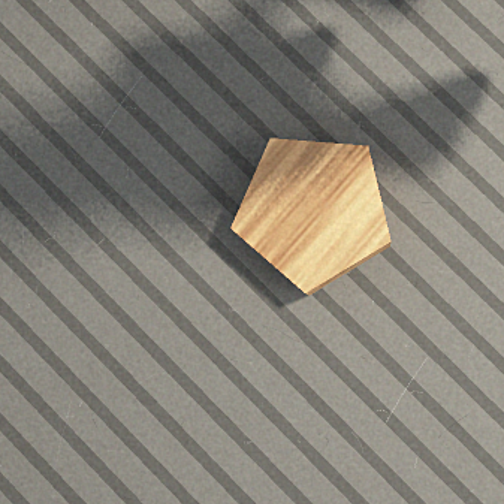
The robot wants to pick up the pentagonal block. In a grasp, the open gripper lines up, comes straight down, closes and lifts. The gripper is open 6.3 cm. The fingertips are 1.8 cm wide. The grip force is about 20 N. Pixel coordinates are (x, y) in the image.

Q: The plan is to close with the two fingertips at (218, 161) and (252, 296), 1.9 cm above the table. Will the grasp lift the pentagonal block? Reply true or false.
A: false
